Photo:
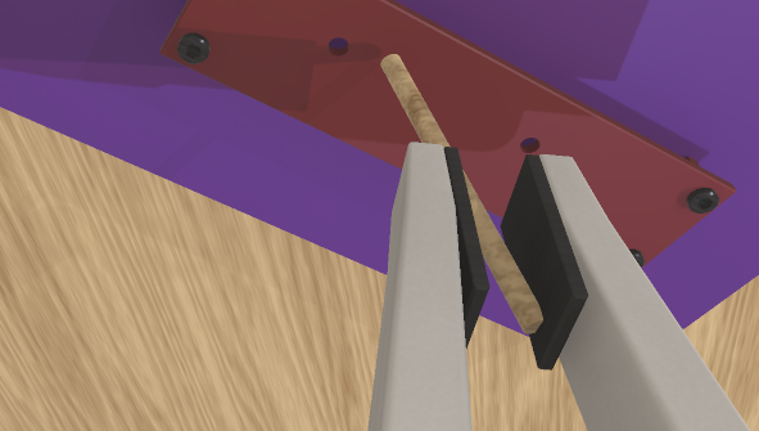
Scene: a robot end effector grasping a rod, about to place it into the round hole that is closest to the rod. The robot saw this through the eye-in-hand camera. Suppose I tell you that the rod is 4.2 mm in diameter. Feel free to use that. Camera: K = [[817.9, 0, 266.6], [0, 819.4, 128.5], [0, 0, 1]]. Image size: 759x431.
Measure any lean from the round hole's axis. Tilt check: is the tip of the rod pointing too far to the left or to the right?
left

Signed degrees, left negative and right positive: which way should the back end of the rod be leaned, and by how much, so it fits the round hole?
-16°

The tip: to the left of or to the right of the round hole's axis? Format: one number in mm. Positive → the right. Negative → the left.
+10.1

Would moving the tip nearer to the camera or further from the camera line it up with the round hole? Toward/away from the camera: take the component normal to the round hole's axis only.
nearer

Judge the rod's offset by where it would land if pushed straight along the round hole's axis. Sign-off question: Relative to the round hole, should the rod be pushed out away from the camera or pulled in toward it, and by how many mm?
In toward the camera, 2.9 mm

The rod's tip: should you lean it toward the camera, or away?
away

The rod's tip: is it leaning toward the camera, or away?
toward
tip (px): (390, 61)
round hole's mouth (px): (338, 46)
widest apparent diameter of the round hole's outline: 21 px
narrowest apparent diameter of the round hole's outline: 18 px
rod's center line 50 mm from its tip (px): (504, 269)
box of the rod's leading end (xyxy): [380, 54, 400, 69]
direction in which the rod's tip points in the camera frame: [-0.28, -0.73, 0.62]
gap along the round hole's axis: 3.2 mm
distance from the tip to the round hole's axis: 10.5 mm
